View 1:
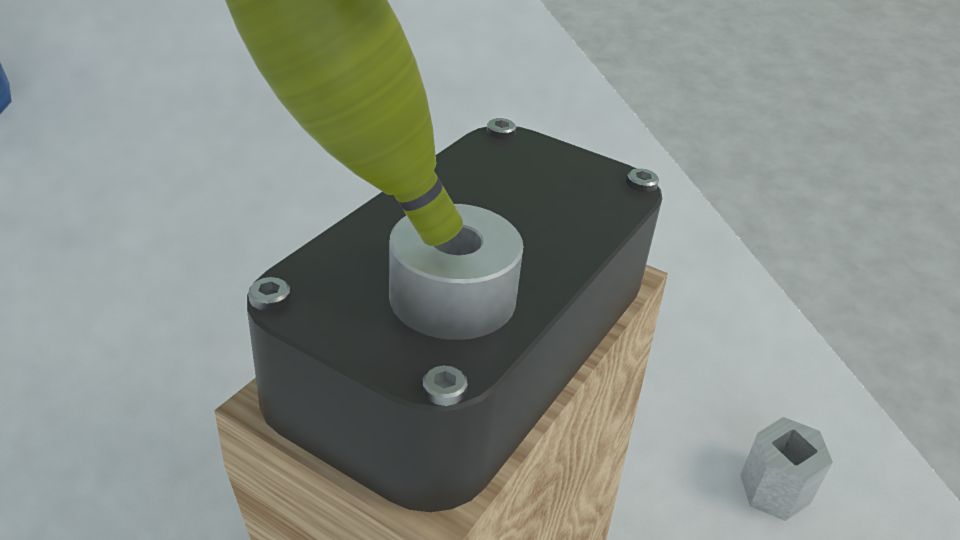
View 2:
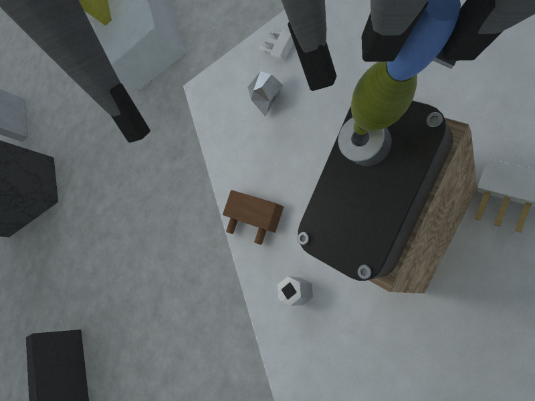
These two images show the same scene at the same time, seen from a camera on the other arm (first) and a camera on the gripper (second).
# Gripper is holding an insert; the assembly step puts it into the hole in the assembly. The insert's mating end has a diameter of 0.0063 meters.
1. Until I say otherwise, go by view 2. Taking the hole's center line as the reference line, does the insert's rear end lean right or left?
Right
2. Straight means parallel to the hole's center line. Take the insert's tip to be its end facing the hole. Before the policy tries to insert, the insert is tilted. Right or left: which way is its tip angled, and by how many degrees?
Left, 31 degrees
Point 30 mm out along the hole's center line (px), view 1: x=470, y=40
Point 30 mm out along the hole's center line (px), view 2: x=330, y=115
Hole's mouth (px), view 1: x=456, y=239
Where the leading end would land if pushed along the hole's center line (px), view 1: x=442, y=250
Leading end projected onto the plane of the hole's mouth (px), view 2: x=364, y=129
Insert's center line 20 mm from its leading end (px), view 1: x=370, y=112
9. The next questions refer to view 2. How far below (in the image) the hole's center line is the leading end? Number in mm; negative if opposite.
-3.0
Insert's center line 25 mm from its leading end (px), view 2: x=377, y=103
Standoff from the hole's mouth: 3.2 mm
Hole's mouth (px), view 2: x=360, y=137
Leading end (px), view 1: x=443, y=231
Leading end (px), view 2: x=361, y=127
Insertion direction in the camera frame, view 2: [0.53, 0.11, 0.84]
